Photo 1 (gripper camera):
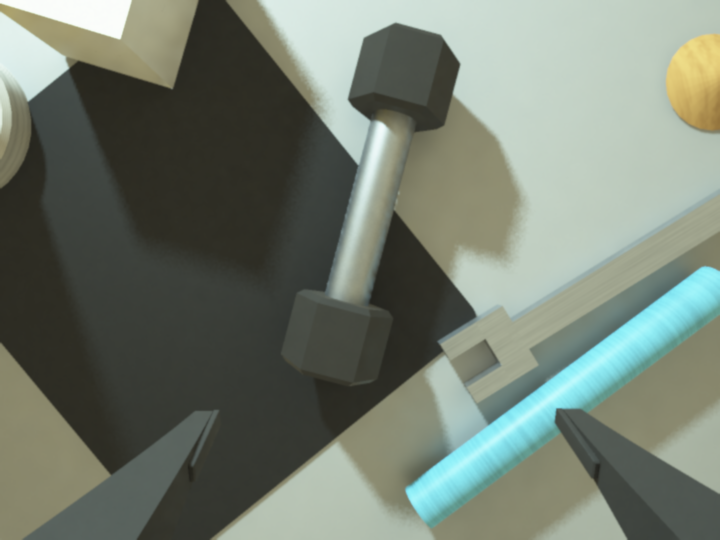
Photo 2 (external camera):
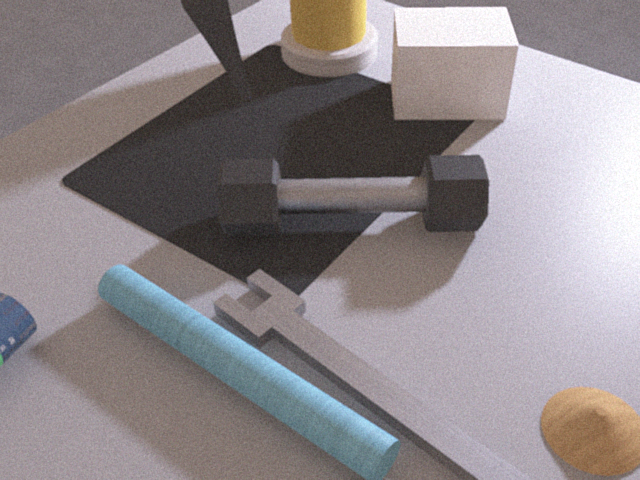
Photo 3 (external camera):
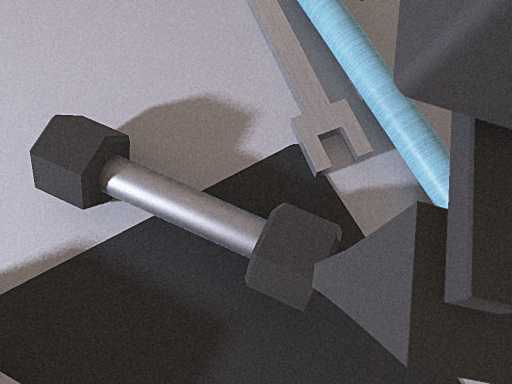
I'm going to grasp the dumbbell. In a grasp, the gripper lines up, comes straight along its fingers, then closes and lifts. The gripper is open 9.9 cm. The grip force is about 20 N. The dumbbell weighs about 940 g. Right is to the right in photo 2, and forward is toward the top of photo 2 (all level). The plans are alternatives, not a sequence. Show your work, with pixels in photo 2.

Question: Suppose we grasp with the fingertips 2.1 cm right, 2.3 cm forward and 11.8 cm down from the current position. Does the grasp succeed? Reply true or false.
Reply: Open fingertips: (265, 146) and (297, 233)
Their height above the table: 2.9 cm
Way in: clear.
The fingers overlap it by 1.8 cm from their tips.
They meet a corner or a slope.
That's too steep for friction to hold.
Answer: false

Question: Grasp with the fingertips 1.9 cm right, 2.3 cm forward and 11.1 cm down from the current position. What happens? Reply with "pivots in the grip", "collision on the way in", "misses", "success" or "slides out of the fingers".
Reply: Open fingertips: (262, 138) and (294, 225)
Their height above the table: 3.7 cm
Way in: clear.
The fingers overlap it by 1.1 cm from their tips.
They meet a corner or a slope.
That's too steep for friction to hold.
Answer: slides out of the fingers
